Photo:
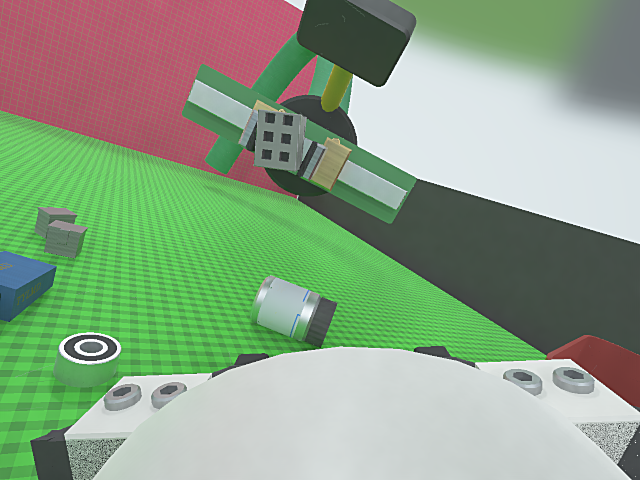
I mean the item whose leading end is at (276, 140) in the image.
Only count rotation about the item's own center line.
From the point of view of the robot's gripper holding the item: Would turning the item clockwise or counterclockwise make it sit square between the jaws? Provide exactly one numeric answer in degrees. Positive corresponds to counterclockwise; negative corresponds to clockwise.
19.9

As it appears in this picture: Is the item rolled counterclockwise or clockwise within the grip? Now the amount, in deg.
counterclockwise, 19.9°

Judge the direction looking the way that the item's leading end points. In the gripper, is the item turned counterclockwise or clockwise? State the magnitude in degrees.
clockwise, 19.9°
